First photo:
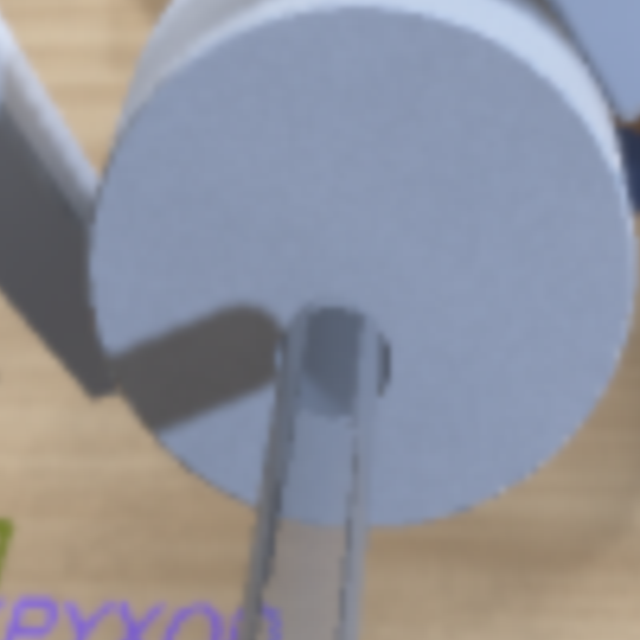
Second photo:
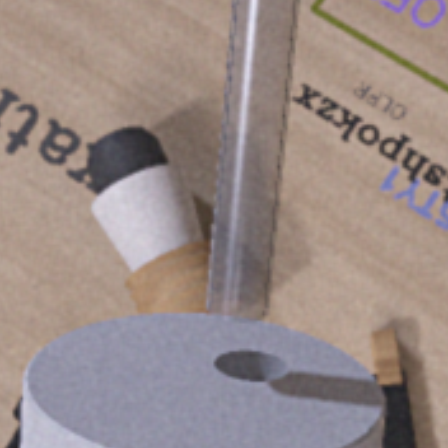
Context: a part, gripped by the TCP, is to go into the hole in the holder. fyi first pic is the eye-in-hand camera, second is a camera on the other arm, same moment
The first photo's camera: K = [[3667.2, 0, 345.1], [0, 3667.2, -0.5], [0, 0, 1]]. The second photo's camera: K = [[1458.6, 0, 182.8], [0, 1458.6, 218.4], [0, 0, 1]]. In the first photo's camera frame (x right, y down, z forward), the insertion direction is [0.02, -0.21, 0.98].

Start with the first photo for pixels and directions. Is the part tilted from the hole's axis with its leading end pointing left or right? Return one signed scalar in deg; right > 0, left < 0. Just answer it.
+1
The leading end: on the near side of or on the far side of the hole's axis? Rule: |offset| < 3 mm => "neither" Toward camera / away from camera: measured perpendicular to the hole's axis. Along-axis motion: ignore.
near side
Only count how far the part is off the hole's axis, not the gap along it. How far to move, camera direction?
4 mm away from the camera.
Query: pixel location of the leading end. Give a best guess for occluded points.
(333, 343)
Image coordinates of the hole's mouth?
(333, 362)
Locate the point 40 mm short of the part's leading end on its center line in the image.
(306, 565)
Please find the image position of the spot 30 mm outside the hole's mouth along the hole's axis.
(321, 518)
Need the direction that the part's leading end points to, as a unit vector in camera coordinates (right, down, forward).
[0.03, -0.21, 0.98]
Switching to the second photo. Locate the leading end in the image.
(237, 310)
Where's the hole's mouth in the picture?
(251, 365)
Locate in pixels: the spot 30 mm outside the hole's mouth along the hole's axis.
(274, 90)
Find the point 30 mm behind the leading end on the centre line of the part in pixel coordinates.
(264, 21)
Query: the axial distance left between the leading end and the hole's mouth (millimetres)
7 mm
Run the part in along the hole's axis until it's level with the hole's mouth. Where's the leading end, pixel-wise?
(232, 376)
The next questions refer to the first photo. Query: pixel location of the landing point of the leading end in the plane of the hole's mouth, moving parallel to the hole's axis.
(336, 309)
